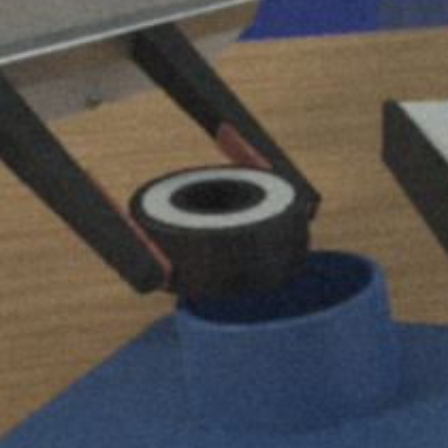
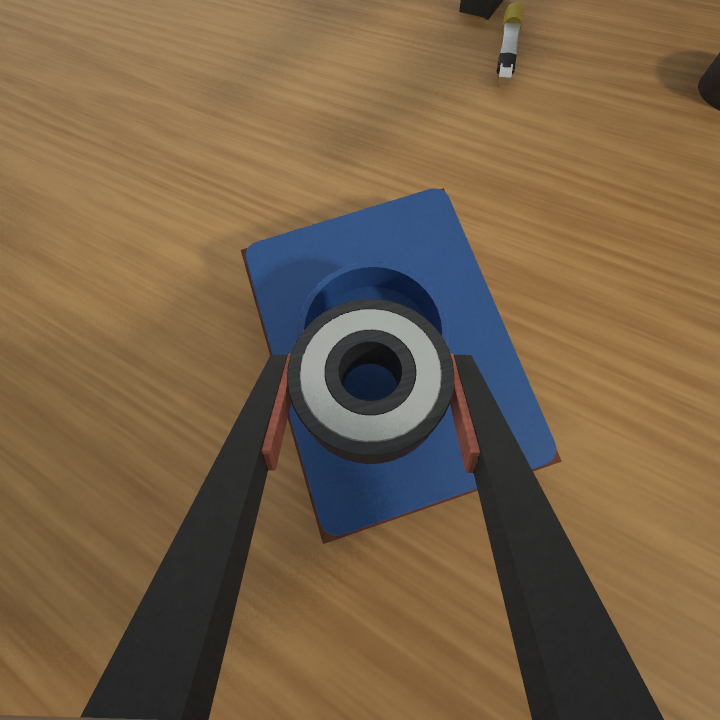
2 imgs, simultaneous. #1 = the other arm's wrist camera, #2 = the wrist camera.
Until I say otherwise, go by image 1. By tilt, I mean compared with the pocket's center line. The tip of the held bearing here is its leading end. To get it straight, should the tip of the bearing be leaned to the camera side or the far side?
Lean it 8° to the camera side.
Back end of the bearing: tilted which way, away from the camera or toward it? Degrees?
Toward the camera, 8°
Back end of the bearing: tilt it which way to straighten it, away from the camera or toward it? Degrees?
Away from the camera, 8°
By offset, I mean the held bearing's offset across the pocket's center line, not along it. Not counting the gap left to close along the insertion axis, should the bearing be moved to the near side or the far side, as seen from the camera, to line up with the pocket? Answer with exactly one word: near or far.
near
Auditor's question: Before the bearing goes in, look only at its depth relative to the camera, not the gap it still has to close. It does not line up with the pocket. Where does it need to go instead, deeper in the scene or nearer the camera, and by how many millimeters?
Nearer the camera, 13.3 mm
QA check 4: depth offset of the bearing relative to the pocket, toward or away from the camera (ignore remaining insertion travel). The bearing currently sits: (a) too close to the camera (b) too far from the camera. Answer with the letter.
b
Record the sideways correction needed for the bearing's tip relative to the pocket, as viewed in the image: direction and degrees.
Right, 7°
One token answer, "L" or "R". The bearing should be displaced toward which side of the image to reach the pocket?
R
